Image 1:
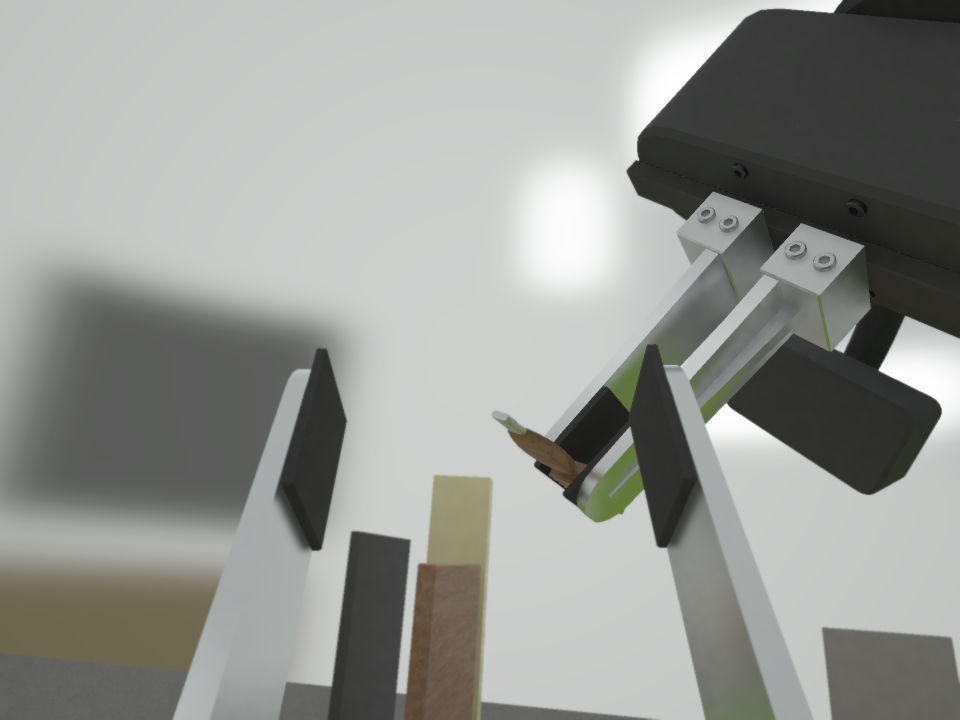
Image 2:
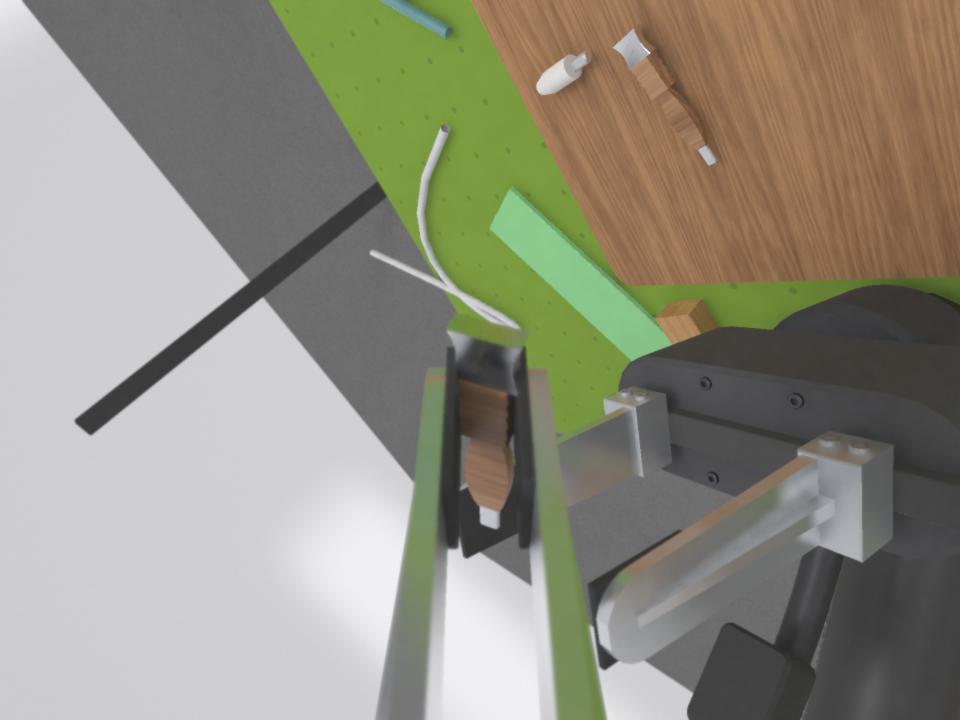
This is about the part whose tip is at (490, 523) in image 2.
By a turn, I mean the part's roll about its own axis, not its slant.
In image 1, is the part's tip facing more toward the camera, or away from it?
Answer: toward

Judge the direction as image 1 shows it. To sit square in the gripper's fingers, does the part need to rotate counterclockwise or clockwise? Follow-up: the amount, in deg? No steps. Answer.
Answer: 22 degrees clockwise
